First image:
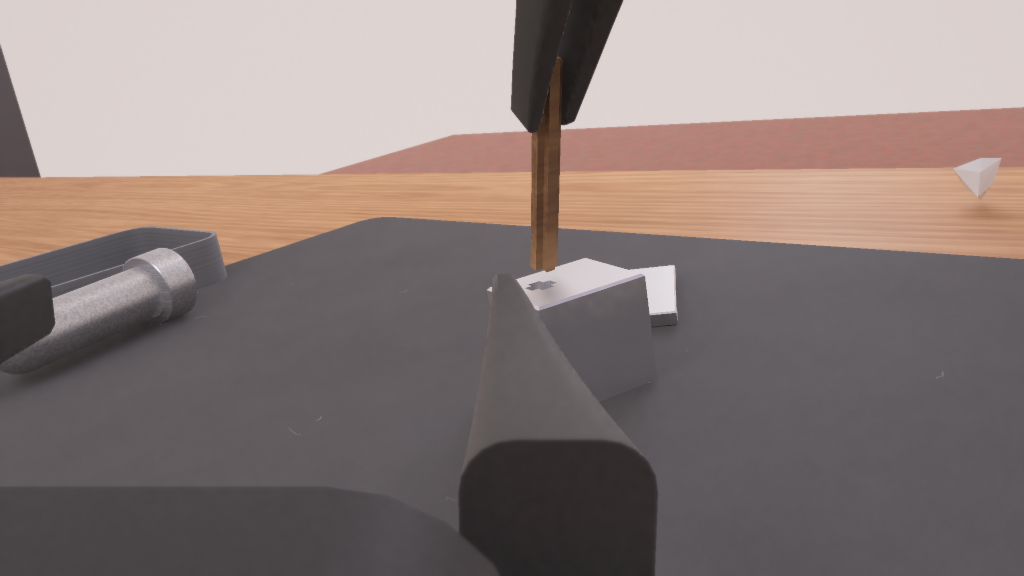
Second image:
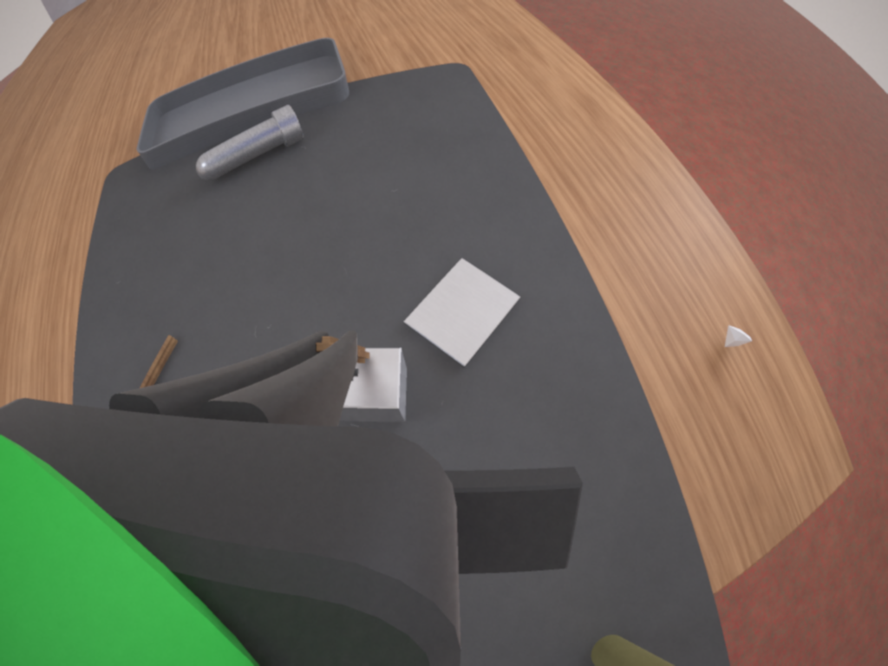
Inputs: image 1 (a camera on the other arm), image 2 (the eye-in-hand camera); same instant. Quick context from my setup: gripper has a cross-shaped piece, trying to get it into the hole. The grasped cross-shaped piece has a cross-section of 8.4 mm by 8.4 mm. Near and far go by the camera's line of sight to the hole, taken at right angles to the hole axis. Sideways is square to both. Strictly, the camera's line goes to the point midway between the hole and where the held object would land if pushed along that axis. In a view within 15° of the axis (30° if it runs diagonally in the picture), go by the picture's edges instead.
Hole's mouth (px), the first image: (540,285)
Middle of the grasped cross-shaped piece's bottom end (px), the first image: (543,266)
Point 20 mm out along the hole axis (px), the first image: (531,225)
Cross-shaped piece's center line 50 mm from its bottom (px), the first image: (546,126)
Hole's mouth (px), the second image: (349,372)
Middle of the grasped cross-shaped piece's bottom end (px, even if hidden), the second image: (362,355)
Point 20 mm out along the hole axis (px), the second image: (341,360)
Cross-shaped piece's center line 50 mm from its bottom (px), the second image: (339,350)
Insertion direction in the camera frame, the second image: [0.00, 0.39, 0.92]
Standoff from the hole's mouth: 3 mm
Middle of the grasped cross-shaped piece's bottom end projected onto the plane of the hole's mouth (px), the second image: (363,357)
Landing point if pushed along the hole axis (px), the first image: (545,275)

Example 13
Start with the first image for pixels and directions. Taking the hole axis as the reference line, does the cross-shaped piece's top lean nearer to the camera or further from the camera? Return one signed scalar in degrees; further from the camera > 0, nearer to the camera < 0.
-16

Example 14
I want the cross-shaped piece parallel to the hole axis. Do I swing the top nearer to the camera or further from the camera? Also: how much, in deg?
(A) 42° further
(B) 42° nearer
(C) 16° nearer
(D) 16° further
D

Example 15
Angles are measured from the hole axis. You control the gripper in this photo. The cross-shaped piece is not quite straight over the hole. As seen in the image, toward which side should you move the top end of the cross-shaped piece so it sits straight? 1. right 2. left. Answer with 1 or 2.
2

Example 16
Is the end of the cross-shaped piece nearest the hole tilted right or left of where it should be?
left

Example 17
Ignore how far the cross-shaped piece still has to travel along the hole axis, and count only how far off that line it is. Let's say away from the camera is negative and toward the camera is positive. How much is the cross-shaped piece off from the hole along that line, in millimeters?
-11 mm

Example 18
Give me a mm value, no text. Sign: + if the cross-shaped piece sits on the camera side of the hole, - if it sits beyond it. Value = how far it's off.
-11

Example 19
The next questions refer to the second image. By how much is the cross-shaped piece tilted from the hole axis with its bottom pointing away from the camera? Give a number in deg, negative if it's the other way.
15
